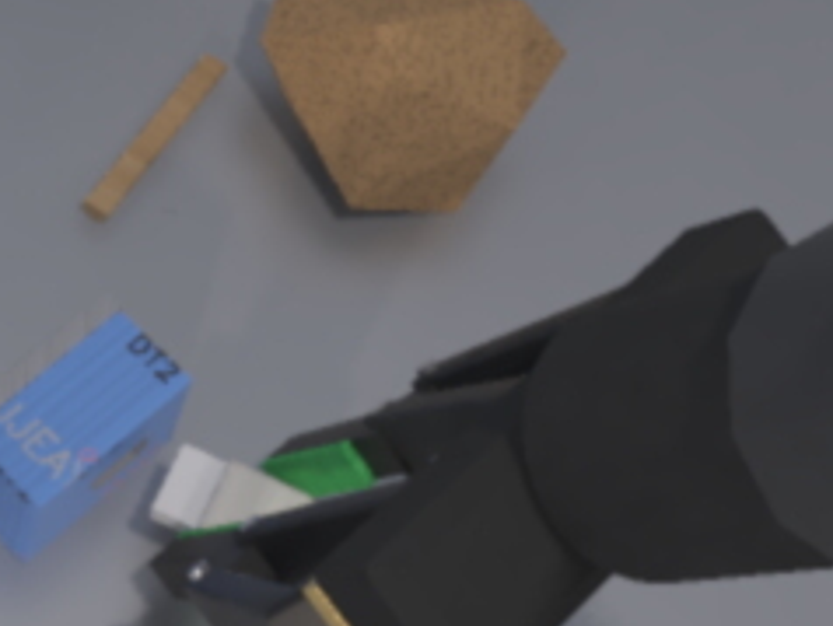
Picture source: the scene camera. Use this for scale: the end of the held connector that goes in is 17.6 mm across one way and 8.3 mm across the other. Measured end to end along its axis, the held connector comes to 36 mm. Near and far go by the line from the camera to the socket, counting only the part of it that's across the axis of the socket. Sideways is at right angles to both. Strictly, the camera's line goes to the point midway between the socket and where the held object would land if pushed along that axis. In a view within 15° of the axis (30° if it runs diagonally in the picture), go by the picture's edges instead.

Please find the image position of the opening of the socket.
x=119, y=465

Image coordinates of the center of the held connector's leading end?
x=165, y=483

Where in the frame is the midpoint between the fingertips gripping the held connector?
x=235, y=517

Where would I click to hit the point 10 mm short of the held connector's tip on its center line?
x=206, y=502

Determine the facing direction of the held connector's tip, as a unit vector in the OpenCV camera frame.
[-0.88, -0.40, 0.25]

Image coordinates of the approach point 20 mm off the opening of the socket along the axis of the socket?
x=183, y=528

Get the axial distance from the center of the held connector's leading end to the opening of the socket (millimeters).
10.1

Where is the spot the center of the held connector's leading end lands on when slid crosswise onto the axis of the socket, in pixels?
x=151, y=496

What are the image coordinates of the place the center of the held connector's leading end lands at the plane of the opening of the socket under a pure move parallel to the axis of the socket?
x=133, y=451

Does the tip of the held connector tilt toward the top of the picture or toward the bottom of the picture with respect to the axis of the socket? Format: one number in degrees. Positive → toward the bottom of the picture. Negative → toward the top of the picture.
19.5

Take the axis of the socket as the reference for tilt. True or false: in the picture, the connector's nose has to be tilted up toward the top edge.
True

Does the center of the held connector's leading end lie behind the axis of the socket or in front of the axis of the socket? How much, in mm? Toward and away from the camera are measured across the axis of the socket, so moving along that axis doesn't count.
Hard to tell from this view: somewhere between 12.0 mm in front and 4.0 mm behind. I'd look again from closer, or from another side.

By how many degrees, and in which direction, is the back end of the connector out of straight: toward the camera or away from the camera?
6.9°, away from the camera
